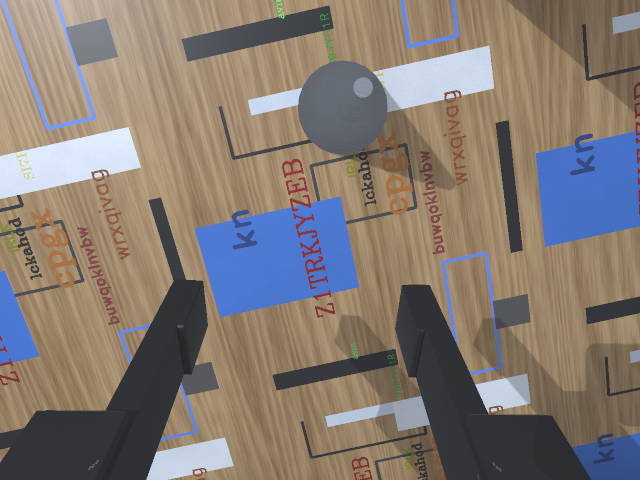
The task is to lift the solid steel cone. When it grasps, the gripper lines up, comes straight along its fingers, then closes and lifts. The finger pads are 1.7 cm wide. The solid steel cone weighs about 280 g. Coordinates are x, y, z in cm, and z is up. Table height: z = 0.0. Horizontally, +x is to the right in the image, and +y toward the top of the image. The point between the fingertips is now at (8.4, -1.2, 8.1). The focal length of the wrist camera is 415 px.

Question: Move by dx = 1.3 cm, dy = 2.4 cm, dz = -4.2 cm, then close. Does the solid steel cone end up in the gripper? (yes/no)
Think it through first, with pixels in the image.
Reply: Open fingertips: (261, 205) and (409, 209)
Their height above the table: 3.8 cm
Way in: clear.
Between the pads: nothing. They close 2.4 cm to the side of it.
Answer: no

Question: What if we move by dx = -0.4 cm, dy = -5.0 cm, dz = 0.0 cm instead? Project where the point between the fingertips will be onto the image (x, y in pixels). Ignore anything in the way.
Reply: (292, 448)

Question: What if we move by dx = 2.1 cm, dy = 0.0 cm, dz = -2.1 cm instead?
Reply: (361, 282)
